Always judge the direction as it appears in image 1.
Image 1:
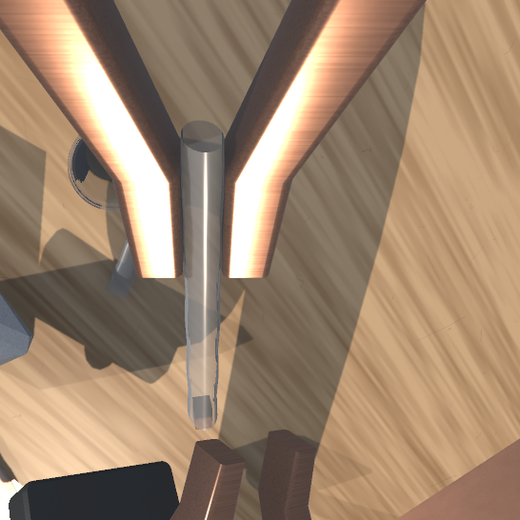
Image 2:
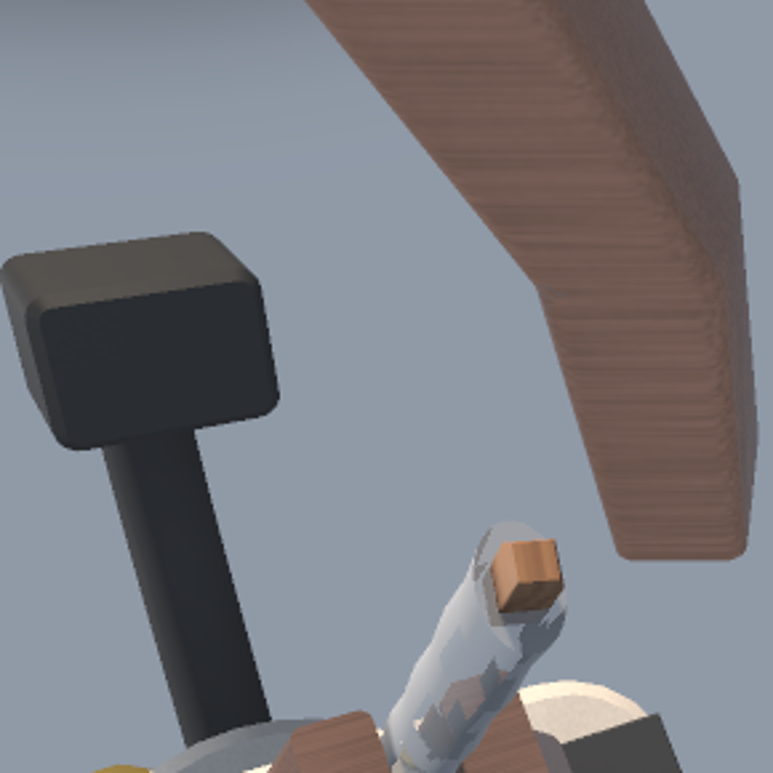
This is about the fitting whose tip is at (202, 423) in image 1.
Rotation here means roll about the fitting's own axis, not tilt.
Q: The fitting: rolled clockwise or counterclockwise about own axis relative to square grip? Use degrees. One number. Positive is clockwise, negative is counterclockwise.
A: -10
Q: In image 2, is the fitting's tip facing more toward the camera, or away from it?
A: Toward
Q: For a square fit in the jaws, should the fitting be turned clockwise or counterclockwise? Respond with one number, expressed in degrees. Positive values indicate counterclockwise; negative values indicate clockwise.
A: -10
